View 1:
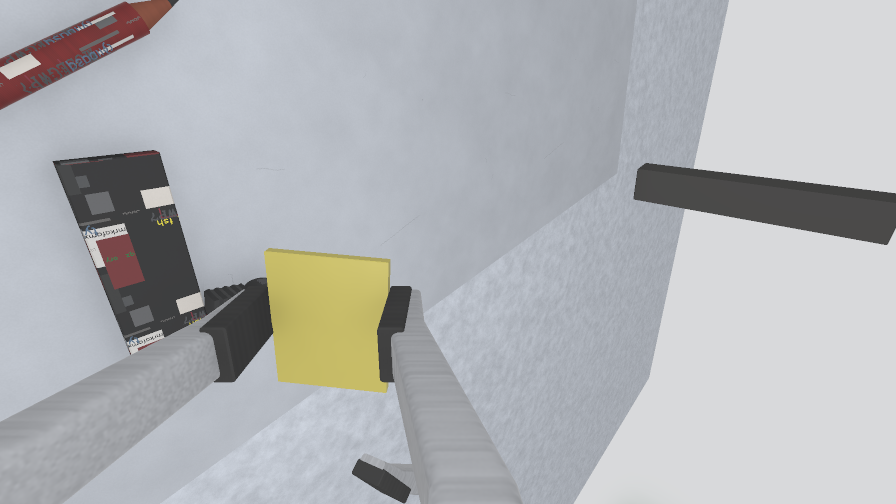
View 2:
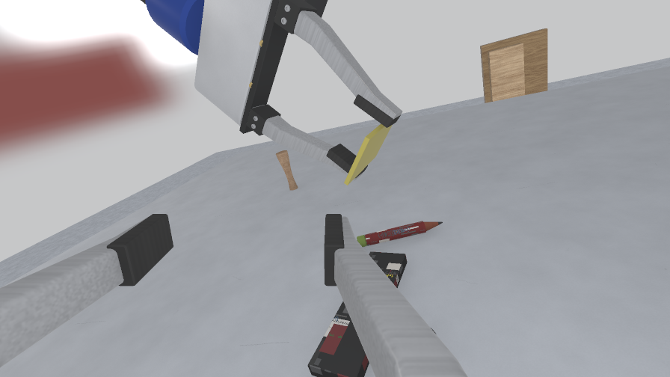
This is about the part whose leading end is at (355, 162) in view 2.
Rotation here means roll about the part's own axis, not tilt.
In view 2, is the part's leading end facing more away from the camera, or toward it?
Toward
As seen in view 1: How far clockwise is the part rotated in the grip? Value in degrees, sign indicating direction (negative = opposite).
+4
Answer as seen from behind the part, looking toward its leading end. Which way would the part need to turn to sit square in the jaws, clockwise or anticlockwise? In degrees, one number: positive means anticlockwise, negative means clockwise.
+4
